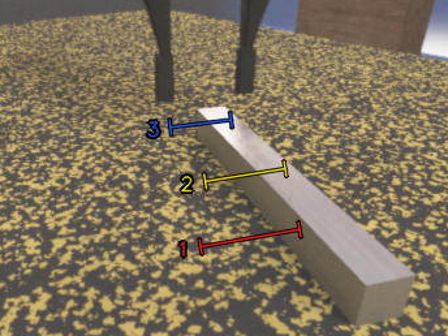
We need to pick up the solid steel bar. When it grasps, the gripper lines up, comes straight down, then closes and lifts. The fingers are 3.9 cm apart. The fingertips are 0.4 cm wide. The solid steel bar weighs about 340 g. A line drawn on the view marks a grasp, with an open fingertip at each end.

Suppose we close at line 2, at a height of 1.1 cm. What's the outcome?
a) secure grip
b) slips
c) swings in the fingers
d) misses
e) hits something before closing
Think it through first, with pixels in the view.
Open fingertips: (205, 181) and (285, 168)
Way in: clear.
The fingers overlap it by 0.6 cm from their tips.
Width at the pads: 1.5 cm
Once gripped, the pads press on it head-on.
Weight: about 340 g
Center of mass: (269, 181), 0.5 cm horizontally from the middle of where it's gripped
The pads can hold that.
Answer: a
